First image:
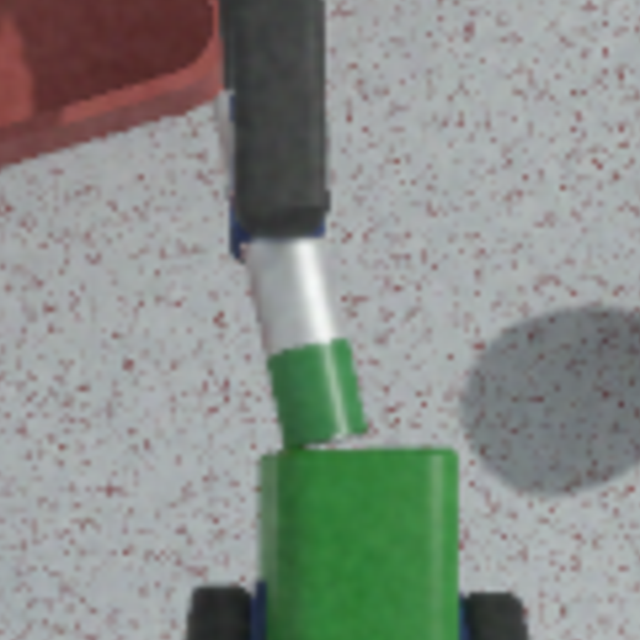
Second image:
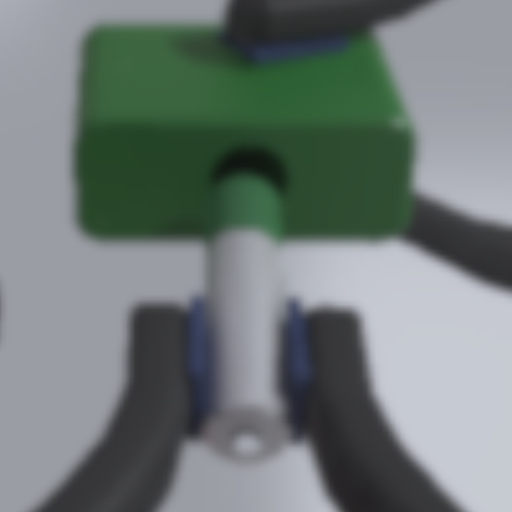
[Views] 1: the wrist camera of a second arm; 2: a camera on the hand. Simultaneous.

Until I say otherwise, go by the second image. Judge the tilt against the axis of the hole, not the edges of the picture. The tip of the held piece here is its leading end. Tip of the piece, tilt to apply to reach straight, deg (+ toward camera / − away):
-11°

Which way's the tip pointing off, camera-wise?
Toward the camera.

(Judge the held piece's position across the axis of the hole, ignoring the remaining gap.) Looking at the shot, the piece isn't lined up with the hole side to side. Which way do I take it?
Right

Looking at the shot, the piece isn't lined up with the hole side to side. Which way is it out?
Left

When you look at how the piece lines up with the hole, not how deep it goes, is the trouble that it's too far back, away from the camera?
Yes

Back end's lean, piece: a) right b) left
b

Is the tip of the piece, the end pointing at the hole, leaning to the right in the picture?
Yes

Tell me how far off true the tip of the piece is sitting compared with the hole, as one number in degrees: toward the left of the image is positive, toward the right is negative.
-4°
